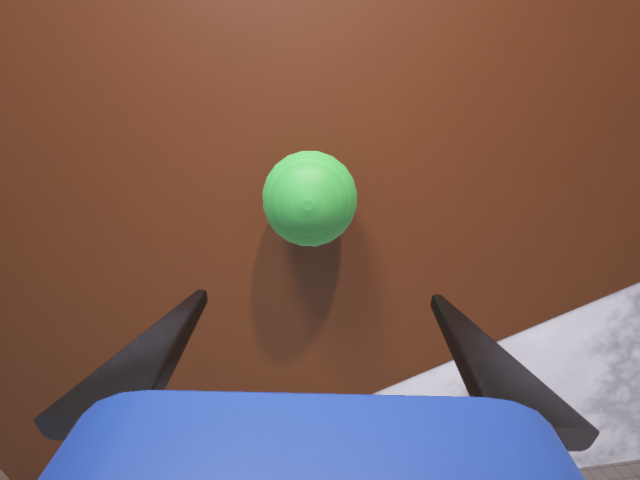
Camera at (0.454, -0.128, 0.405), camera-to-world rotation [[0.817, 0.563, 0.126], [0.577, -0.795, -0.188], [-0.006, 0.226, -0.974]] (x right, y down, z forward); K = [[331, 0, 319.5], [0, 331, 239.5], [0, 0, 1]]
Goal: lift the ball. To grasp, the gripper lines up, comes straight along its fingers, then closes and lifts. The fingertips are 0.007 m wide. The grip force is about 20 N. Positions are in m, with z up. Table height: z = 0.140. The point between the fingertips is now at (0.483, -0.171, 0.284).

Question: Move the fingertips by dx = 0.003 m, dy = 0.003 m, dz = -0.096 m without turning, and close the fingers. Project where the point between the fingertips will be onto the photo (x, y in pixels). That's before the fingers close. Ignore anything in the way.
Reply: (325, 240)

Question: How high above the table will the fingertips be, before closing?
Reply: 0.047 m

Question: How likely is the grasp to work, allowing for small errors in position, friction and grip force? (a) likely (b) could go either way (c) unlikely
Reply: c

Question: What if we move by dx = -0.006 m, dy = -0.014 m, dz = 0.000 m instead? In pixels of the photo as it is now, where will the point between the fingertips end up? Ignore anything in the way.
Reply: (287, 315)

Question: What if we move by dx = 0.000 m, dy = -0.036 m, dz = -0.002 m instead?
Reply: (270, 360)

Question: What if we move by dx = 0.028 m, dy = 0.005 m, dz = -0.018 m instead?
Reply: (376, 307)

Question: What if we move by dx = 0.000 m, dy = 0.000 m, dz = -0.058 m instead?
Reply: (320, 256)

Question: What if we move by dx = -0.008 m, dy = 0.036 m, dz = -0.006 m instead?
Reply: (356, 209)

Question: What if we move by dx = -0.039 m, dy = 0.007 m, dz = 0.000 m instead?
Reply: (244, 225)

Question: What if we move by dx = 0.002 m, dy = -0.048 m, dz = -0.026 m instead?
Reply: (266, 352)

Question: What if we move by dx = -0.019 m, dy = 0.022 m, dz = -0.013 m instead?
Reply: (311, 219)
